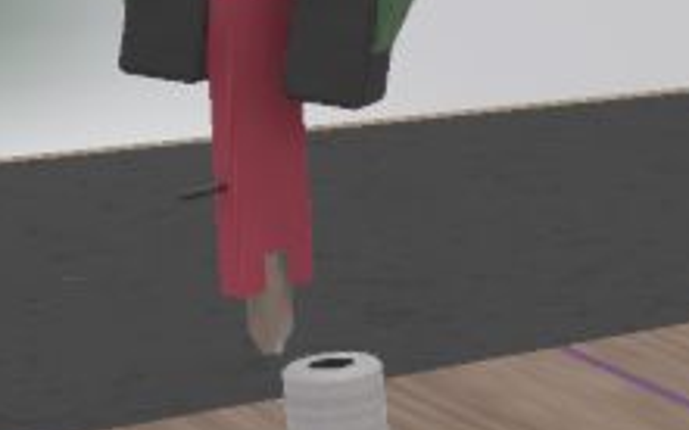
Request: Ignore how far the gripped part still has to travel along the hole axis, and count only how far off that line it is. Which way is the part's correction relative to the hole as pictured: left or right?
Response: Right
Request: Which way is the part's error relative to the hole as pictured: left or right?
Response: Left
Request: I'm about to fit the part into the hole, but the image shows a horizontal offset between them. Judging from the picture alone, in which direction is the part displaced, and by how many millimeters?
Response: Left, 5 mm.
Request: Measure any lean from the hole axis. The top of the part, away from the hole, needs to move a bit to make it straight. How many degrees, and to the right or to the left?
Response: 2° to the left
